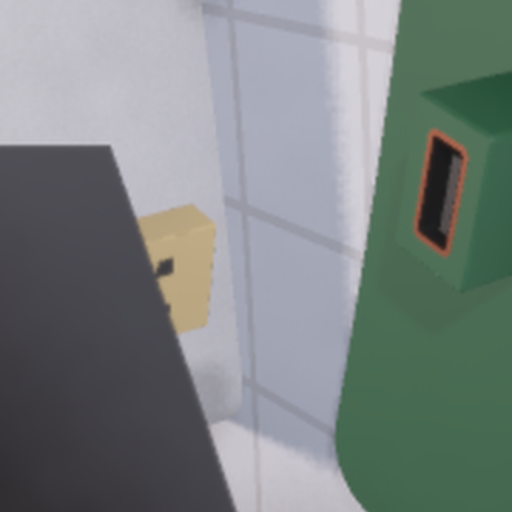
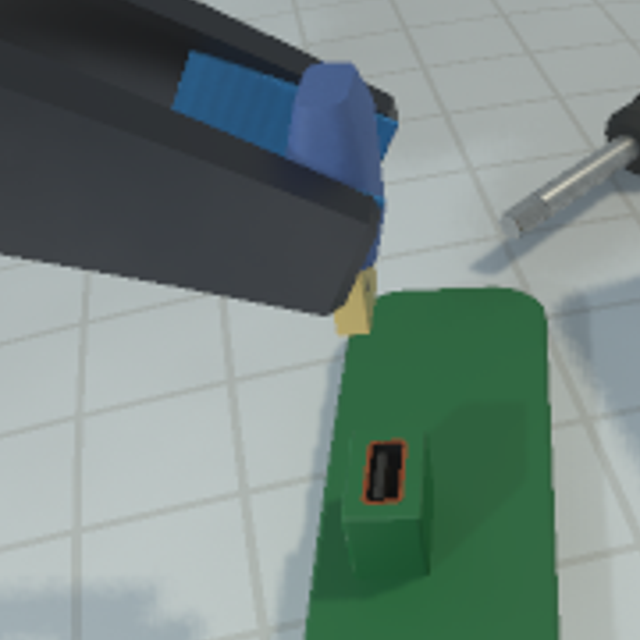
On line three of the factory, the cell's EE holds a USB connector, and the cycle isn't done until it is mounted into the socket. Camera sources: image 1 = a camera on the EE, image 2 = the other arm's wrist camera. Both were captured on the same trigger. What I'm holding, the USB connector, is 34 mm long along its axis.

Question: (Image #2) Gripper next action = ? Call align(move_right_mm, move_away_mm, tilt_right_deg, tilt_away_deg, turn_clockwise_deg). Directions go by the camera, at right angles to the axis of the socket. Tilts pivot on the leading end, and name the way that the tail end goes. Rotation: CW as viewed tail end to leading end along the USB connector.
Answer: align(0.1, -0.1, 0, 0, 0)

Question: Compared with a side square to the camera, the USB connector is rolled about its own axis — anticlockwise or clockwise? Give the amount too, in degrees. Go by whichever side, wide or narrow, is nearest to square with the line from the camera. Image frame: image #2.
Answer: 11° clockwise
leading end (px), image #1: (200, 264)
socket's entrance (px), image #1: (439, 193)
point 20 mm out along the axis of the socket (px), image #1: (295, 235)
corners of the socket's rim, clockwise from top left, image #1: (433, 133), (464, 153), (445, 252), (417, 231)
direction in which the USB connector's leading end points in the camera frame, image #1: [0.89, -0.26, 0.37]
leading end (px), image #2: (357, 309)
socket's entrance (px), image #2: (384, 471)
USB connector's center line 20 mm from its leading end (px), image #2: (339, 184)
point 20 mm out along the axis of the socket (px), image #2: (368, 373)
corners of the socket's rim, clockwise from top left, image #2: (372, 443), (403, 442), (398, 500), (365, 501)
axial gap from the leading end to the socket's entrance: 32 mm
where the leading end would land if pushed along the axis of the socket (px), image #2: (384, 470)
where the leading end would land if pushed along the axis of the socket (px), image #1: (440, 194)
